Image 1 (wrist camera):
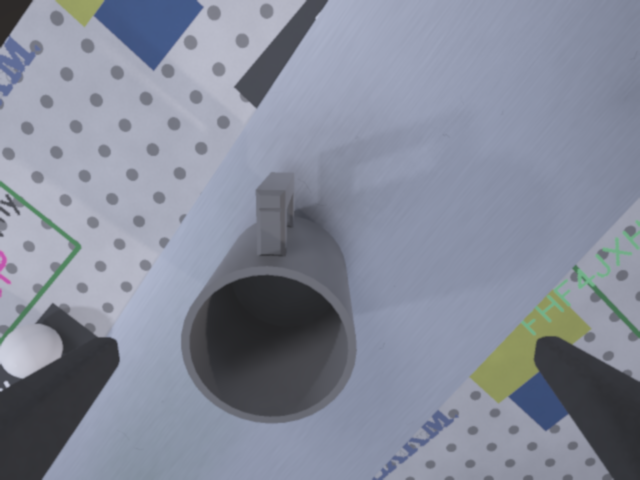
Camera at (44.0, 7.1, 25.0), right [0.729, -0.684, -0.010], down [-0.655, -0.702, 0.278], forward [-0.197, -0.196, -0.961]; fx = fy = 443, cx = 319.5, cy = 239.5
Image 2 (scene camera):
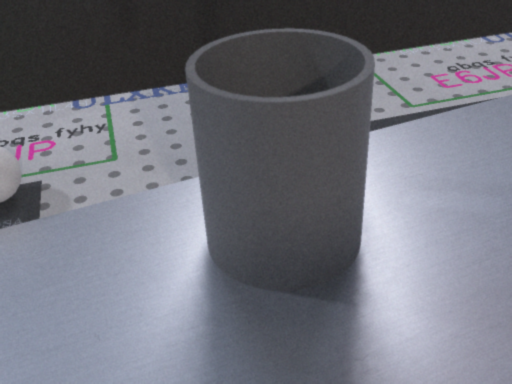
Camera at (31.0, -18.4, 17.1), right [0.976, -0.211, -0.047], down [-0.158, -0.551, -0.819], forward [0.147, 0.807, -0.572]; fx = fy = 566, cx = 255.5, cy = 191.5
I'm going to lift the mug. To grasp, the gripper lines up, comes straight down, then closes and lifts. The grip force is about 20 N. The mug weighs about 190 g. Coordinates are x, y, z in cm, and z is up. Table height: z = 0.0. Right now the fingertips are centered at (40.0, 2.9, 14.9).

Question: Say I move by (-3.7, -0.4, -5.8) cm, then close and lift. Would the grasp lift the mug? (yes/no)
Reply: no
